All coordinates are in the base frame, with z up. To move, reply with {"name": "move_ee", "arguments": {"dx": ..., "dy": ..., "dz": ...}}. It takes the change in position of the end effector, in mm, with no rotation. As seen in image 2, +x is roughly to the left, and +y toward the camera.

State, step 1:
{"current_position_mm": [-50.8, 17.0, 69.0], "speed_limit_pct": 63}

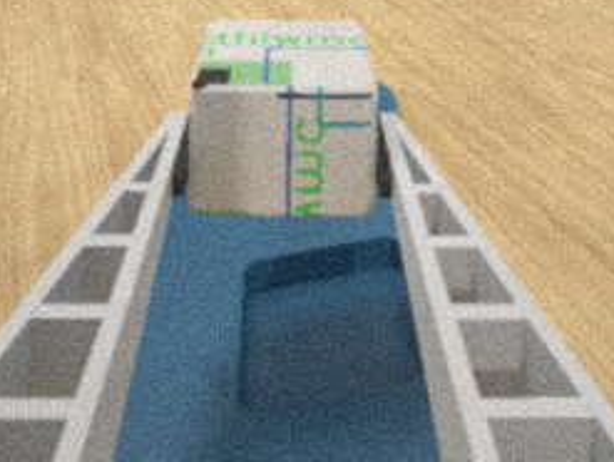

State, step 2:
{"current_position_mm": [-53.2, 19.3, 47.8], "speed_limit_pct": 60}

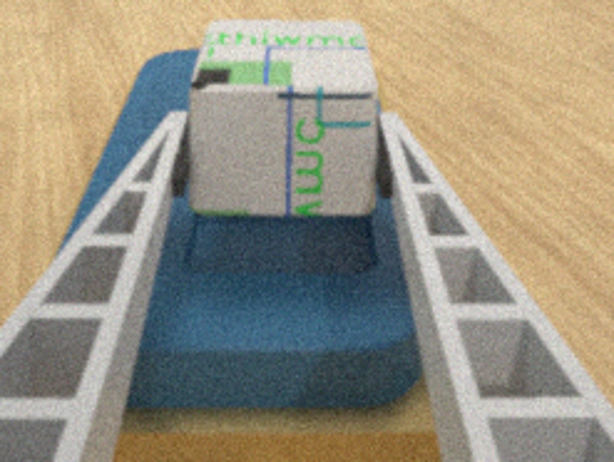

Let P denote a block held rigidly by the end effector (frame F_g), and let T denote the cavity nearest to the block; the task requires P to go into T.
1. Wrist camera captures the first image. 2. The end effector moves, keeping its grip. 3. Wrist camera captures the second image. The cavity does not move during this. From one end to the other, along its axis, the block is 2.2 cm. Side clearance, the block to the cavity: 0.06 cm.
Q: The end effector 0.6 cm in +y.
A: {"name": "move_ee", "arguments": {"dx": 0.0, "dy": 6.0, "dz": 0.0}}
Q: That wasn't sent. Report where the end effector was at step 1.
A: [-50.8, 17.0, 69.0]
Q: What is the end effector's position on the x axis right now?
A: -53.2 mm
